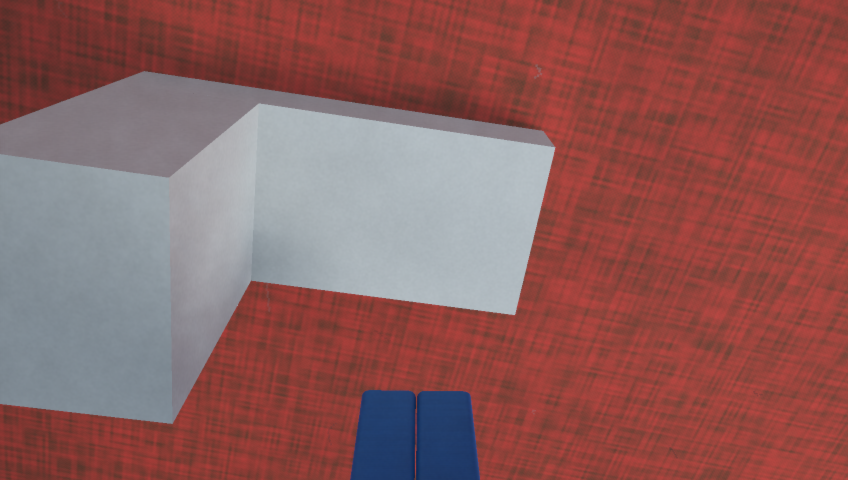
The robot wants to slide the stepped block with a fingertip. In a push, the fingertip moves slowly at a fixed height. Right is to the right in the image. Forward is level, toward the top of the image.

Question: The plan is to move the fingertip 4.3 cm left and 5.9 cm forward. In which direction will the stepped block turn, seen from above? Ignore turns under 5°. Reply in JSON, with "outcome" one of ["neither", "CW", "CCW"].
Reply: {"outcome": "CCW"}

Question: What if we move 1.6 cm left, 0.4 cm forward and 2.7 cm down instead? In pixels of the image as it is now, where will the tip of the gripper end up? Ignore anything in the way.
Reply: (346, 318)

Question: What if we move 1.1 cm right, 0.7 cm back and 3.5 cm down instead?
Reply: (461, 339)

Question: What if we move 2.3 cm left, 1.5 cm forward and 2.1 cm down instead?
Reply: (308, 288)

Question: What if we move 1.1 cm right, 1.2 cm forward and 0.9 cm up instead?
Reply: (481, 392)
